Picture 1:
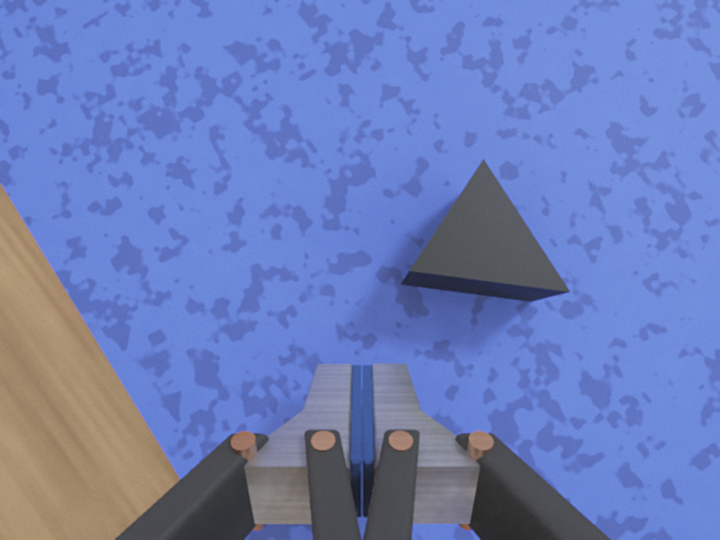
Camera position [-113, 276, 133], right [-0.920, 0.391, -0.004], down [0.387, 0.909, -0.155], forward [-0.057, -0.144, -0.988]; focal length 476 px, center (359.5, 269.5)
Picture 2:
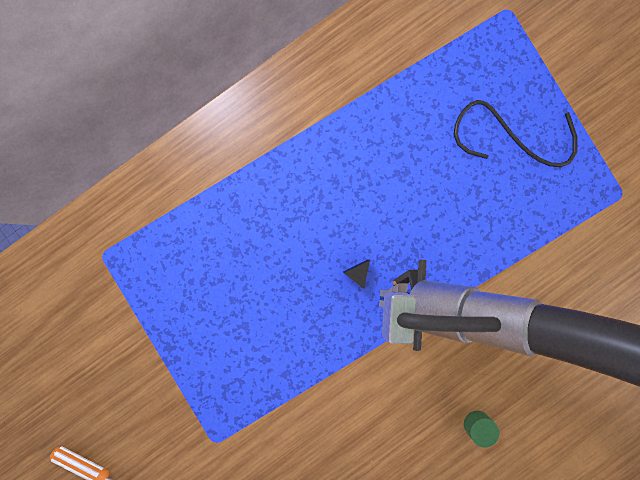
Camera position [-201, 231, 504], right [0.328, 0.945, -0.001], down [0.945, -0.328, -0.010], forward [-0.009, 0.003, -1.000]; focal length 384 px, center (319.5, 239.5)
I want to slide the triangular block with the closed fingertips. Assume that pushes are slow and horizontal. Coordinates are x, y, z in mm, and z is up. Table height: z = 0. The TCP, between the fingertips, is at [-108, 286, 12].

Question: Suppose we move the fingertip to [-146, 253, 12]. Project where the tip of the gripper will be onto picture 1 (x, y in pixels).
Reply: [447, 212]

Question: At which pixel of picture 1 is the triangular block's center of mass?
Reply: [474, 250]

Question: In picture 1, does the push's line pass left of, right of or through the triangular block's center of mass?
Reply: Left of it

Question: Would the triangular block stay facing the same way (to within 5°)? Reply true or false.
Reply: false
